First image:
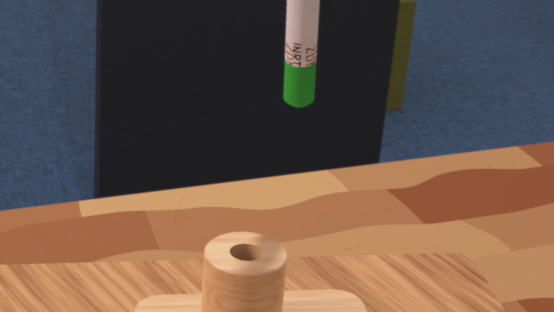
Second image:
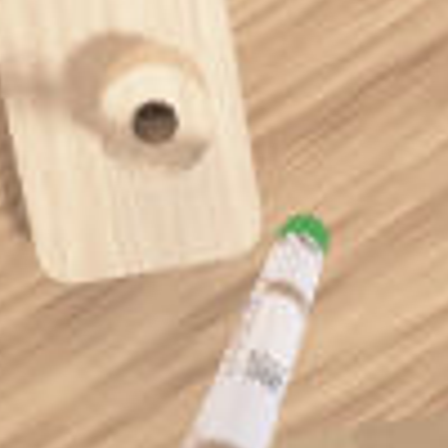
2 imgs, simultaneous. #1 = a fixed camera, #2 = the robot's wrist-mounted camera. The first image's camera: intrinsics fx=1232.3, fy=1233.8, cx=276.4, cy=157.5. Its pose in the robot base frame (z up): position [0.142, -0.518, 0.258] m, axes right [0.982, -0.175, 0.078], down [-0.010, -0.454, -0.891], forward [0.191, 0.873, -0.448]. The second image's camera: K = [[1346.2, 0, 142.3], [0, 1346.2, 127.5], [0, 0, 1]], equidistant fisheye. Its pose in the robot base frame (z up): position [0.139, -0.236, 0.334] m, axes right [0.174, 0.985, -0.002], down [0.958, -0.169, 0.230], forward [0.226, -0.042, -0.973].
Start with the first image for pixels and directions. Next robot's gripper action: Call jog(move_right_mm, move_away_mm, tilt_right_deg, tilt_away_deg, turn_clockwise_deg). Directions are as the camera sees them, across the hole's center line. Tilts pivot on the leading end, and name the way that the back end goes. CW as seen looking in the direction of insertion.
jog(-10.5, -24.8, 2, 12, 0)
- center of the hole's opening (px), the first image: (246, 252)
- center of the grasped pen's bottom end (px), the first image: (298, 100)
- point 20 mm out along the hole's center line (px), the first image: (251, 185)
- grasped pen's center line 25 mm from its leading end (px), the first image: (302, 21)
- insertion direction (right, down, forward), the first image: [-0.08, 0.89, 0.45]
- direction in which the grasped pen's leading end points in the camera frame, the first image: [-0.03, 0.78, 0.62]
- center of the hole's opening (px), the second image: (155, 122)
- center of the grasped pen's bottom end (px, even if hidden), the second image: (304, 236)
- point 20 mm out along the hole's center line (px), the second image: (155, 148)
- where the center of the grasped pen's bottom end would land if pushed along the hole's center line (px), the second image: (284, 181)
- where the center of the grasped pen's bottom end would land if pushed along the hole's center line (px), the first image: (288, 210)
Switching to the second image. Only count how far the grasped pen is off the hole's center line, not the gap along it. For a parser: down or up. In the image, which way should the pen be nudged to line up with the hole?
up
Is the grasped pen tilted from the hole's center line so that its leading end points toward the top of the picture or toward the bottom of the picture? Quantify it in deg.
down, 3°
